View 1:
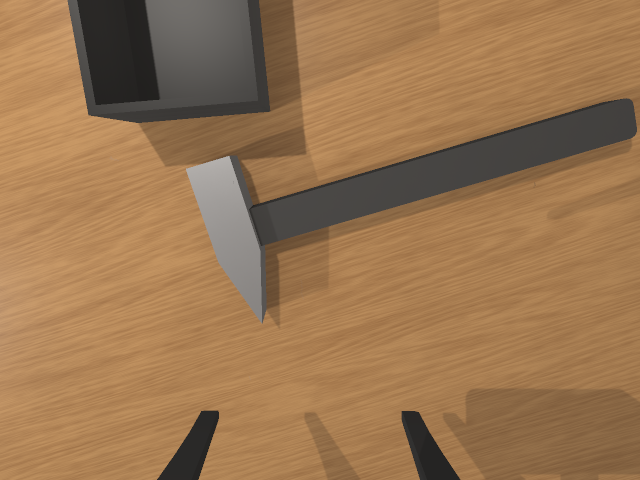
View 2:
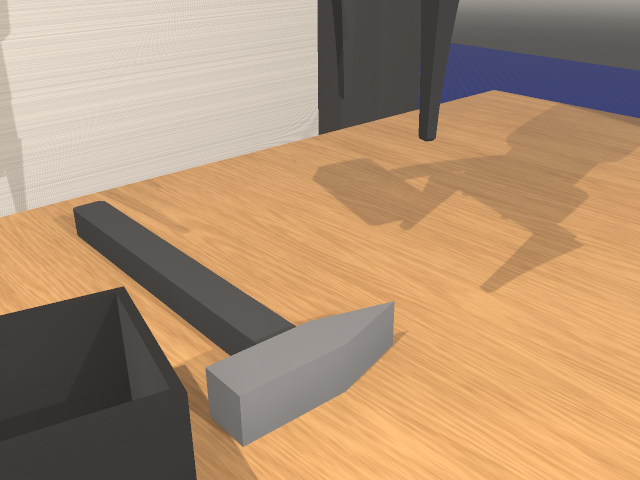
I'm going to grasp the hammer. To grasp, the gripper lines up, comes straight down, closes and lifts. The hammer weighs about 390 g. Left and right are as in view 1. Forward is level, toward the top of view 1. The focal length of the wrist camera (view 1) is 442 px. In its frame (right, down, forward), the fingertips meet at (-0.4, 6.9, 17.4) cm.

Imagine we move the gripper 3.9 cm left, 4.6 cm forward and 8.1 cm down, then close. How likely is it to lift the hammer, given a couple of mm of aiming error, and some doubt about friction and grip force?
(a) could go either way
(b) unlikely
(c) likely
a

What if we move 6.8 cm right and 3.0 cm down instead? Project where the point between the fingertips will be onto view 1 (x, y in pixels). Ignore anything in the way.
(458, 375)

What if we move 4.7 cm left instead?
(189, 415)

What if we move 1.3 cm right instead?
(342, 414)
